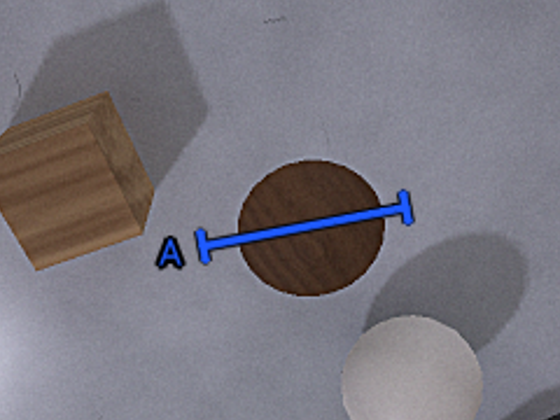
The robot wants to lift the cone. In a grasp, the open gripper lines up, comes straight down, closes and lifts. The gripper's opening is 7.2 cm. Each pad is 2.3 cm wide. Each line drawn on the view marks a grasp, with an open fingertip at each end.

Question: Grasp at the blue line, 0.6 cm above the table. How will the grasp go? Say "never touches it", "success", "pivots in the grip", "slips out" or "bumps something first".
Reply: slips out
